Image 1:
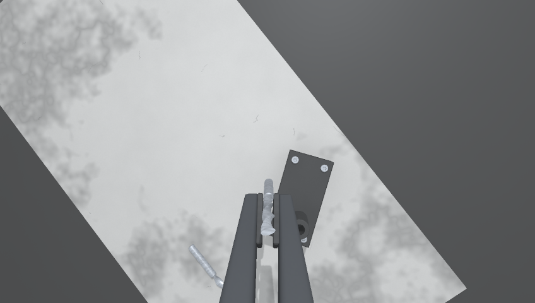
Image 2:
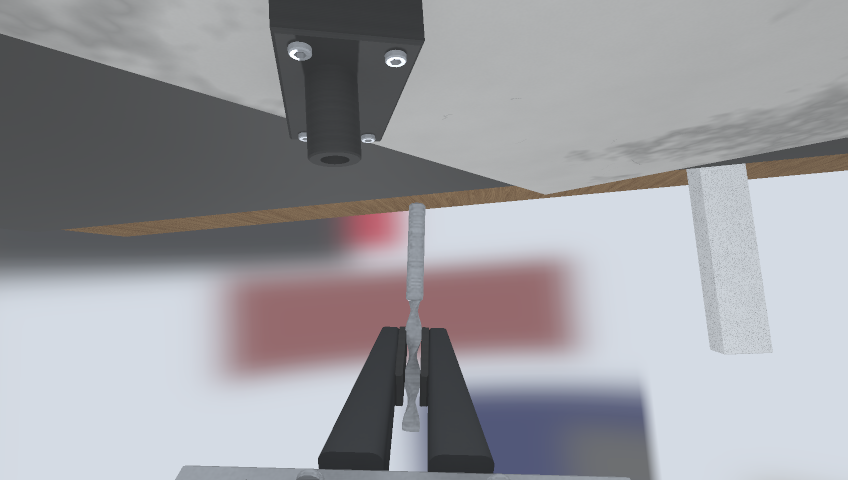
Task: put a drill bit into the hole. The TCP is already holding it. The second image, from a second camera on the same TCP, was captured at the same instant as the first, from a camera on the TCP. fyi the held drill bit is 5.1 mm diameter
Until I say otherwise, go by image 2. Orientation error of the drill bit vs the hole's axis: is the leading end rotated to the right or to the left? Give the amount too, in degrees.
Right, 6°
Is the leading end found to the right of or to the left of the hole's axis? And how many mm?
Right, 22 mm
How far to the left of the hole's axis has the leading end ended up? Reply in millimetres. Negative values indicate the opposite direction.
-22
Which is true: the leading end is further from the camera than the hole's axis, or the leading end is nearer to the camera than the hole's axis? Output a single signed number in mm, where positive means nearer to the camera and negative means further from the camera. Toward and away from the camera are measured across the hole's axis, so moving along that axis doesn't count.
-28
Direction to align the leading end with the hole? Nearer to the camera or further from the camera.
Nearer
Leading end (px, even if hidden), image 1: (268, 182)
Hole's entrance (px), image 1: (299, 229)
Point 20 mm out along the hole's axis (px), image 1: (300, 242)
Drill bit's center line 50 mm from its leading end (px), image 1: (268, 214)
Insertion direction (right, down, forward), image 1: [0.10, -0.04, 0.99]
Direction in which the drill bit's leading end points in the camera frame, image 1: [0.01, -0.14, 0.99]
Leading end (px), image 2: (417, 204)
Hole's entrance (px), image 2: (335, 160)
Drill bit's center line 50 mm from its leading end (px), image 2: (412, 371)
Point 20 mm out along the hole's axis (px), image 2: (339, 242)
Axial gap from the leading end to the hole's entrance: 7 mm
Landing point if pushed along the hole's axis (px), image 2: (415, 183)
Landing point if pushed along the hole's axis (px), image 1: (269, 180)
